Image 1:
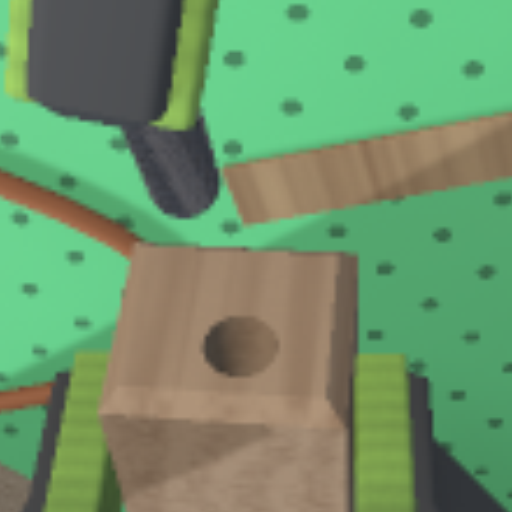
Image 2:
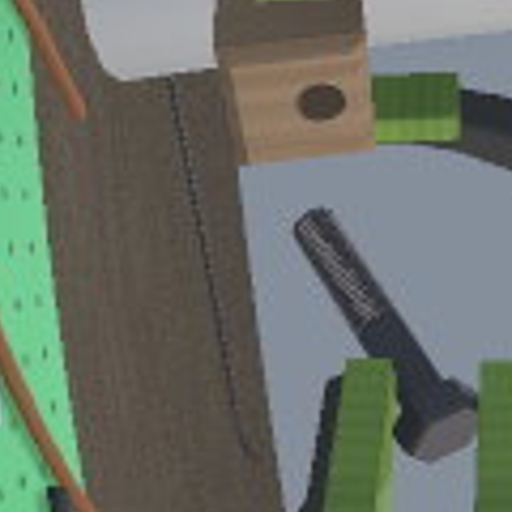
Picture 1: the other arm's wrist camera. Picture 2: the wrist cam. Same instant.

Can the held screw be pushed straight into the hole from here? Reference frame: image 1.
No. Swing the held screw's tail end 4 deg right and 21 deg to the far side, pivoting on its tip. Move the held screw 0.0030 m right and 0.0033 m to the near side. Then slide it straight in.
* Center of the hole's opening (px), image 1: (240,346)
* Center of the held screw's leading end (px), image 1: (185,186)
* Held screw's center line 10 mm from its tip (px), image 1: (167,136)
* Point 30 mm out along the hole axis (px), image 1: (214,105)
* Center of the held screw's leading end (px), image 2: (312,224)
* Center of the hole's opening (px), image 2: (320,102)
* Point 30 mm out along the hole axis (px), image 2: (337,276)
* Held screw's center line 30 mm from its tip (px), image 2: (425,398)
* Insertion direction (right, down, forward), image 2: [-0.17, -0.73, 0.66]
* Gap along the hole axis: 0.0183 m
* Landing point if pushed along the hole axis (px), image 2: (304,124)
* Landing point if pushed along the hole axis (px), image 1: (204,321)
